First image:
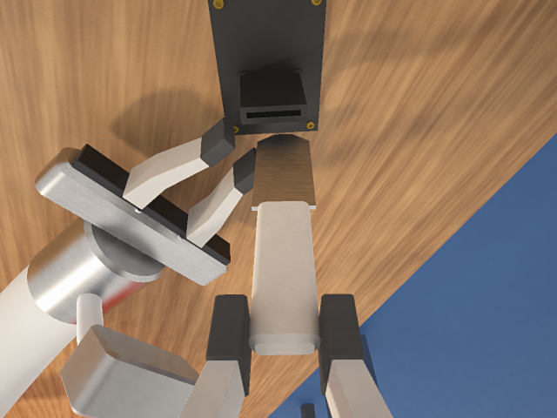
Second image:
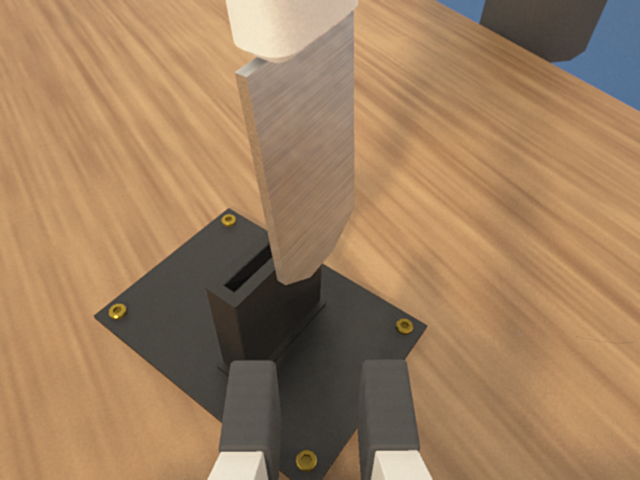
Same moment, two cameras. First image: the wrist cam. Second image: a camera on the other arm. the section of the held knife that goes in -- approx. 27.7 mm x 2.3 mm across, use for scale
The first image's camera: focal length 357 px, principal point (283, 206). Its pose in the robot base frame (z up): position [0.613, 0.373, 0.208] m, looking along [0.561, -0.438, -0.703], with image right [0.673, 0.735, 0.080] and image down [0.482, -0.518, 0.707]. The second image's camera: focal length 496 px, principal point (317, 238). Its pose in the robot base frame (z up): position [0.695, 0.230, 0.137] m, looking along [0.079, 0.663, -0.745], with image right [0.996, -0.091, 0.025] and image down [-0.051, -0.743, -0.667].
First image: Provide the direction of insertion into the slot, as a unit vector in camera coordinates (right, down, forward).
[-0.08, -0.71, 0.70]

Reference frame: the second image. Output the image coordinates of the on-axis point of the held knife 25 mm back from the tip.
(313, 190)

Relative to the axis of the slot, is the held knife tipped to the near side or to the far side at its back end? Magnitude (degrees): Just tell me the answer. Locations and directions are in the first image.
3 degrees to the near side

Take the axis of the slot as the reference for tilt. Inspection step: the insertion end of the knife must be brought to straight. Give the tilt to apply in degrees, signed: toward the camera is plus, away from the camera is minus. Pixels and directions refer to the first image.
3°

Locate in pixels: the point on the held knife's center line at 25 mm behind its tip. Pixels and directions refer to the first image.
(283, 161)

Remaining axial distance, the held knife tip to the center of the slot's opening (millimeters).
0.5 mm

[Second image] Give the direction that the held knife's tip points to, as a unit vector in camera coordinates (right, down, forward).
[0.06, 0.64, 0.76]

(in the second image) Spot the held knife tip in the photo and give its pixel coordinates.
(319, 262)

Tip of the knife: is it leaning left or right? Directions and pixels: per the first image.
Right.

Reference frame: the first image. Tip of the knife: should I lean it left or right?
Left.

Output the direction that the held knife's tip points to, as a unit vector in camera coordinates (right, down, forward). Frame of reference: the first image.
[0.00, -0.68, 0.74]

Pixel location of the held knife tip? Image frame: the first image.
(283, 135)

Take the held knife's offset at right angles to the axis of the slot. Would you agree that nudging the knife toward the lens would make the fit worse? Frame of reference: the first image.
No

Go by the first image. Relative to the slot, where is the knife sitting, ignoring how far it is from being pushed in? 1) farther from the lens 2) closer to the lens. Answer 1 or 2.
1

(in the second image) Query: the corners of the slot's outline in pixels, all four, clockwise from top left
(223, 284), (298, 216), (308, 222), (234, 291)

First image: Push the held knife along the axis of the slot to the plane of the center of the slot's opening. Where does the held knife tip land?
(283, 134)

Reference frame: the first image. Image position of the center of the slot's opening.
(274, 114)

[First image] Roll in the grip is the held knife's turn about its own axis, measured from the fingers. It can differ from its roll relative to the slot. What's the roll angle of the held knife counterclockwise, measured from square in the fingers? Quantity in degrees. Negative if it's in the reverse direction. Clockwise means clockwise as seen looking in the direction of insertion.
1

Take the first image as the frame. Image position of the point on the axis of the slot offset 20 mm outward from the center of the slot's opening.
(276, 136)

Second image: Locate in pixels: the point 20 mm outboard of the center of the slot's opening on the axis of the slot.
(264, 193)

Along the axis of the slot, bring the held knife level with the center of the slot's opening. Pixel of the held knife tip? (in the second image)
(319, 264)

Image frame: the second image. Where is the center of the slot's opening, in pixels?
(268, 251)

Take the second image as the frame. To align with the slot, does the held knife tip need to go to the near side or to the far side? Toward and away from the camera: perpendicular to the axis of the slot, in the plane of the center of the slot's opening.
Far side
